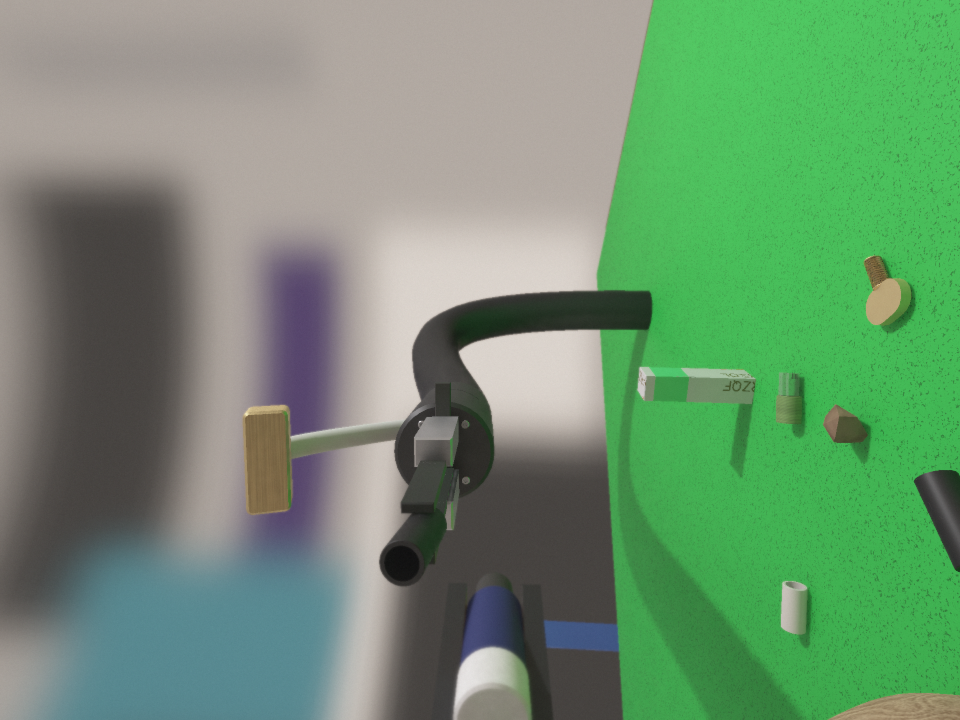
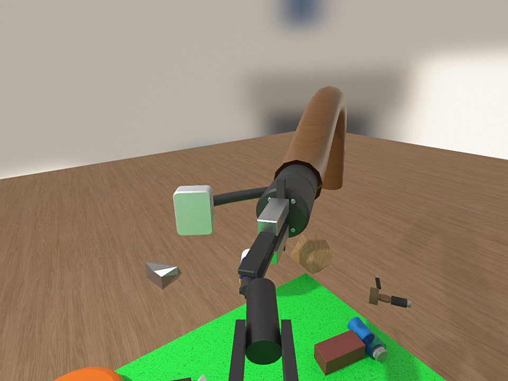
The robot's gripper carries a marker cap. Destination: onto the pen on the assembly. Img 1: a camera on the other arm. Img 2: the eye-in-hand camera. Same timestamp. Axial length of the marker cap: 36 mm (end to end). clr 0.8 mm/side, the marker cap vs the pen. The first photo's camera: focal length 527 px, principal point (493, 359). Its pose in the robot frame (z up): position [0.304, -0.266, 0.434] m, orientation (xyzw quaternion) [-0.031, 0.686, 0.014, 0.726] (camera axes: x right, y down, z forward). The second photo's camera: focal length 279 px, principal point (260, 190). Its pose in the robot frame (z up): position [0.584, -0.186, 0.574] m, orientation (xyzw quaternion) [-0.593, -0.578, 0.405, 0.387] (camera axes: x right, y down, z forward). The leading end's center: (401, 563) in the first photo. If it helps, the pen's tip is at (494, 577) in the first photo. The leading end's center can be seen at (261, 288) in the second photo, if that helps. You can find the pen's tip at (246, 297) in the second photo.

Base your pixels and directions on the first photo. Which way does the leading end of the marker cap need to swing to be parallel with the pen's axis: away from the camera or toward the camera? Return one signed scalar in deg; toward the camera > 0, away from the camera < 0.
-1
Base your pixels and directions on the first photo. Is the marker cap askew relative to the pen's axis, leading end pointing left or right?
Left
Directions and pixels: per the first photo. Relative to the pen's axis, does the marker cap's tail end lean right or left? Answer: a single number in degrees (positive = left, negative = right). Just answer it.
-6
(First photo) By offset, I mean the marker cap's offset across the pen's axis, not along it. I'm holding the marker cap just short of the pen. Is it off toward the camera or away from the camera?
It's off away from the camera.
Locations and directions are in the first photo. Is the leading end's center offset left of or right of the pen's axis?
Left
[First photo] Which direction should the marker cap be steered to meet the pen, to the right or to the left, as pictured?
It should be steered to the right.
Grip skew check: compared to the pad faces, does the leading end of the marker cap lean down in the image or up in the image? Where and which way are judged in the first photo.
Up
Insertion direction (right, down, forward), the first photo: [-0.01, 0.06, -1.00]
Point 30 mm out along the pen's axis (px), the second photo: (244, 334)
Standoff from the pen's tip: 29 mm
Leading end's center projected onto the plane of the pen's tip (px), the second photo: (260, 258)
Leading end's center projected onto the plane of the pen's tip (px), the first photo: (382, 612)
